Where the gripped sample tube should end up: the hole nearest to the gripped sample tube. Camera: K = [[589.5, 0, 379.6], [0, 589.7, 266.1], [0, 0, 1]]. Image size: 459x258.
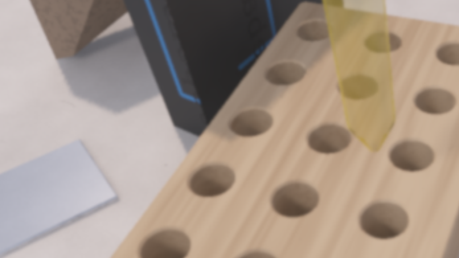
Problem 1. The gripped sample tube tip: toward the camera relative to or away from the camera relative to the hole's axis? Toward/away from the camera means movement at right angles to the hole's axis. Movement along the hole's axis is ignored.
away
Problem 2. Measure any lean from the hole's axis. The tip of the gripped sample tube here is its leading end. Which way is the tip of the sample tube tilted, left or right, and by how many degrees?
Right, 3 degrees
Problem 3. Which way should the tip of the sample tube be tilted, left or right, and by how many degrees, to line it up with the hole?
Left, 3 degrees
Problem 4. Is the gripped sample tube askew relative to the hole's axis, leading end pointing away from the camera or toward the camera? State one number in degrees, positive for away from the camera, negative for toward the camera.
8
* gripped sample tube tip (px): [374, 147]
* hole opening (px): [384, 218]
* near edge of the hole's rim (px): [385, 237]
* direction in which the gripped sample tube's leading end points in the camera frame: [0.08, 0.46, 0.88]
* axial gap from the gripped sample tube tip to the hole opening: 2.54 cm
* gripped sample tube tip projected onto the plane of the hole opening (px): [378, 216]
